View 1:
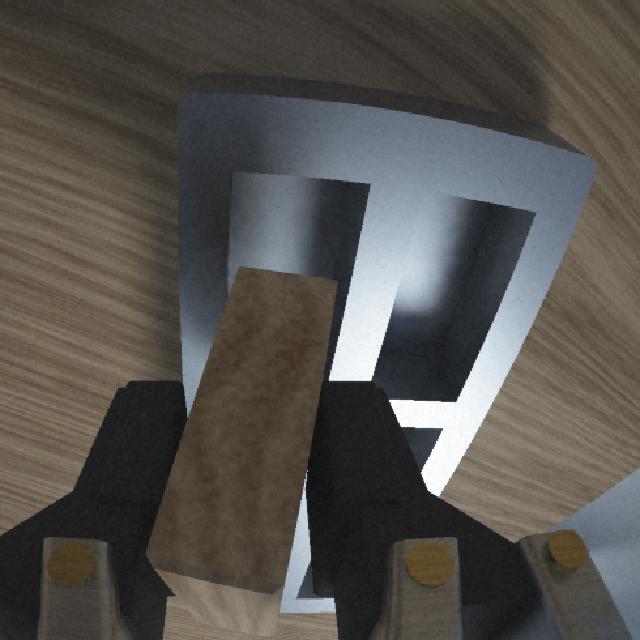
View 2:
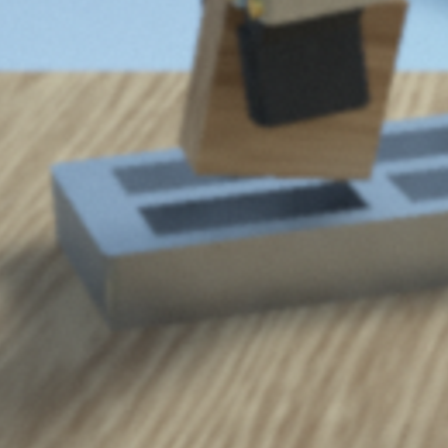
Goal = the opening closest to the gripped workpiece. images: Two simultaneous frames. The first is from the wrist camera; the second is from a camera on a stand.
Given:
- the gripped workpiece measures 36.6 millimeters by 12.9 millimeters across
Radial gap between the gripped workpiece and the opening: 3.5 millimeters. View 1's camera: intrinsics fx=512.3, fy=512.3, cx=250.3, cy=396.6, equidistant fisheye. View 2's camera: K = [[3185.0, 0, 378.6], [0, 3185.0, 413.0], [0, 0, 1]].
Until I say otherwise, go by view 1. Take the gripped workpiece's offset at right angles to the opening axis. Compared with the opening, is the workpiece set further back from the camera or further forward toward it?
Further back
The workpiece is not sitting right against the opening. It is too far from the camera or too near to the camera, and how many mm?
Too far from the camera, by 4.4 mm.
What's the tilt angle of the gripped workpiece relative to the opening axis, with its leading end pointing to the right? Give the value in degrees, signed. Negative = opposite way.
+13
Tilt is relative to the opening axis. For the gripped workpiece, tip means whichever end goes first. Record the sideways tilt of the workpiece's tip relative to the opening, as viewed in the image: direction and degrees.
Right, 13°
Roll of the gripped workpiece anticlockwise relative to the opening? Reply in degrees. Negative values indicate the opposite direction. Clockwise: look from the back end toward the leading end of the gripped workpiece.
+4
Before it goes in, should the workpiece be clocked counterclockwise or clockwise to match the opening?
clockwise
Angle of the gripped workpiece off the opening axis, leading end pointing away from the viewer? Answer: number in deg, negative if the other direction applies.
-10
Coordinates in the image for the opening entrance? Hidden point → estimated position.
(286, 300)
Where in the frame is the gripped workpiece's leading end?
(285, 354)
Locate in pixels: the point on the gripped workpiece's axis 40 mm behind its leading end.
(224, 611)
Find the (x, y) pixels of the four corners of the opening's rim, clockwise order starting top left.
(231, 171), (370, 183), (325, 396), (222, 391)
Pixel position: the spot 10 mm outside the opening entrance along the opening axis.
(289, 339)
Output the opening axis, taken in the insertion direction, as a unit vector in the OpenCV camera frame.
[0.00, -0.72, 0.70]
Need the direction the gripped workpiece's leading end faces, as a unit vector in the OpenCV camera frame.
[0.21, -0.82, 0.53]
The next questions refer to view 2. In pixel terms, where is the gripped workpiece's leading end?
(273, 165)
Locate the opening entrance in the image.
(253, 207)
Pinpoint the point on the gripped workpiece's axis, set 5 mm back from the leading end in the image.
(277, 142)
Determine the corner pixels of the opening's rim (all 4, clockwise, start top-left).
(135, 207), (346, 180), (372, 208), (155, 236)
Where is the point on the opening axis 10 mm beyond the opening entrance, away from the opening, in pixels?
(250, 159)
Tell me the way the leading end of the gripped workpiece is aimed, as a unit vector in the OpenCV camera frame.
[-0.20, 0.85, 0.49]
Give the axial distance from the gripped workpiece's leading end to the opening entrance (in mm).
8.2 mm
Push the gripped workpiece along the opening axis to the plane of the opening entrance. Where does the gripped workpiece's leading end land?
(275, 205)
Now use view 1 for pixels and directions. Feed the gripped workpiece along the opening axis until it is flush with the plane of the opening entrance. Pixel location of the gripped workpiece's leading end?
(282, 322)
